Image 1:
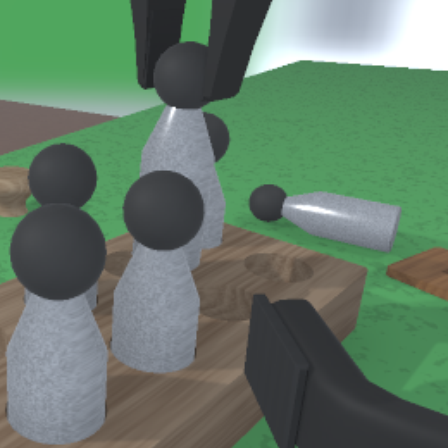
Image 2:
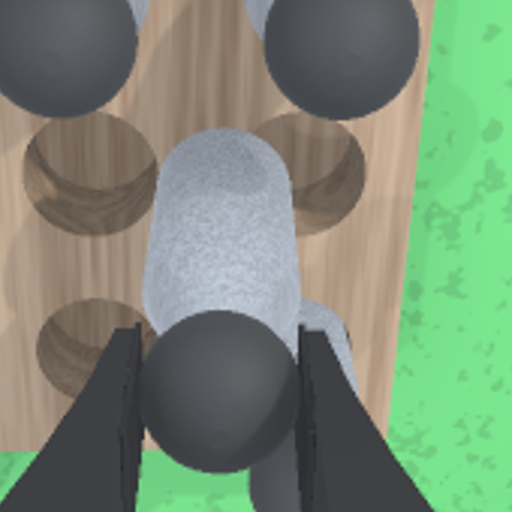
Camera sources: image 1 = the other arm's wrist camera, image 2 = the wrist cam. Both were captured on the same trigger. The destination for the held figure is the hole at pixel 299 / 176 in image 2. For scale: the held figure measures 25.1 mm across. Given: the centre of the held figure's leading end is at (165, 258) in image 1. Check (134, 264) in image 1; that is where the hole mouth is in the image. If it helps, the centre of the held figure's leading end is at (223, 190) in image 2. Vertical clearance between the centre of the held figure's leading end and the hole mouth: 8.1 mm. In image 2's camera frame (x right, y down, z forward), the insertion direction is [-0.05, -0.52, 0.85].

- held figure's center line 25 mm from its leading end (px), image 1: (173, 195)
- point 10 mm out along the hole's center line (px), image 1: (135, 241)
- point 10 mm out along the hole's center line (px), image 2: (303, 197)
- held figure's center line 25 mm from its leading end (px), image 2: (222, 251)
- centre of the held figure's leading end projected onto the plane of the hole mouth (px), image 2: (222, 173)
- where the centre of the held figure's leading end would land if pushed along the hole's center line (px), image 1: (163, 277)
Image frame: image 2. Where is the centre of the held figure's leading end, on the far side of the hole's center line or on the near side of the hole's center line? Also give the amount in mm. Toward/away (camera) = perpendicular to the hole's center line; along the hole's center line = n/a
3.3 mm to the near side
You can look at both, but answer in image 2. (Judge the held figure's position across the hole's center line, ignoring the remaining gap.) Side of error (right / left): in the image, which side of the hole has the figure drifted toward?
Left
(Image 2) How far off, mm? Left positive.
14.6 mm
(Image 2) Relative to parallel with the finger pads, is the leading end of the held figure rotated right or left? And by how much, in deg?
0 degrees
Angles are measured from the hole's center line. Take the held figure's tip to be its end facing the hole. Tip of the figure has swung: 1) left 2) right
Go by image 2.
2
